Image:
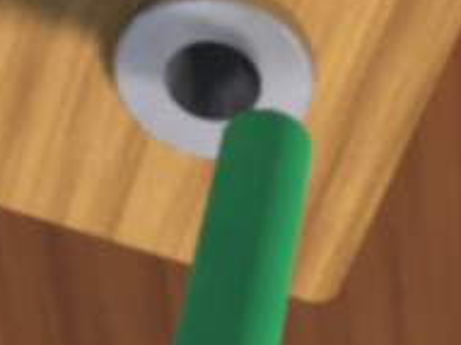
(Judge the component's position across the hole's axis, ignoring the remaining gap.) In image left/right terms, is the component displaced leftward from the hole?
No

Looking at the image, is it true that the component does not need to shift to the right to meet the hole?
Yes
